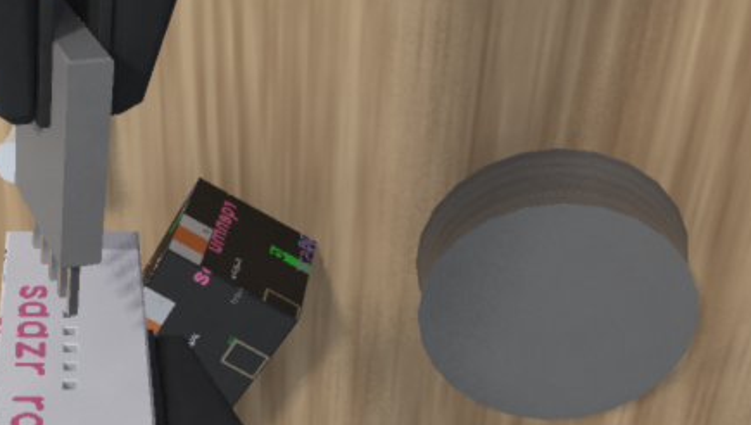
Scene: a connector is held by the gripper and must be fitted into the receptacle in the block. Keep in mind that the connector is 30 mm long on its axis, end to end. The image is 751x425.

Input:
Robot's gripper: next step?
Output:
Tilt the connector's rear end 2° left, pivoting on its tip. Roll it 17° clockwise, as seen from its rear end. Move the connector 1.9 mm right and 0.6 mm away from the camera. Then guide it straight in.
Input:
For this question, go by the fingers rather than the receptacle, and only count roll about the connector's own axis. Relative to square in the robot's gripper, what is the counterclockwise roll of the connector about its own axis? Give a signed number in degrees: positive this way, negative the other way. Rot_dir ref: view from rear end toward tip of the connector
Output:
0
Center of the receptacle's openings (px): [70, 347]
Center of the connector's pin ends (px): [54, 278]
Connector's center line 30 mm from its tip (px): [62, 25]
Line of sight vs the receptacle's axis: 52°
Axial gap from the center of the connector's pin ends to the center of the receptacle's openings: 10.6 mm
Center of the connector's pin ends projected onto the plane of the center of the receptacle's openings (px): [54, 351]
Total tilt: 2°
